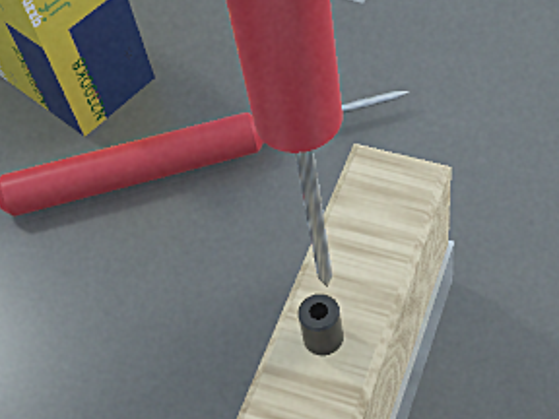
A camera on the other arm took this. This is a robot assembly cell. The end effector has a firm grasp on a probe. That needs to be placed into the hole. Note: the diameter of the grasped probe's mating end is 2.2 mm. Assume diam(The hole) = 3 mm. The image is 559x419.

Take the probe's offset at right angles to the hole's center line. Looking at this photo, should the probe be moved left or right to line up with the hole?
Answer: It should be moved left.

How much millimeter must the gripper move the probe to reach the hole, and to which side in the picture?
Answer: 2 mm to the left

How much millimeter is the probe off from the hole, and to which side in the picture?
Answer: 2 mm to the right

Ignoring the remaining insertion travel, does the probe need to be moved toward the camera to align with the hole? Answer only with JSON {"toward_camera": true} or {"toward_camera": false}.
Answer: {"toward_camera": false}

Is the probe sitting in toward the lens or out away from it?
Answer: in
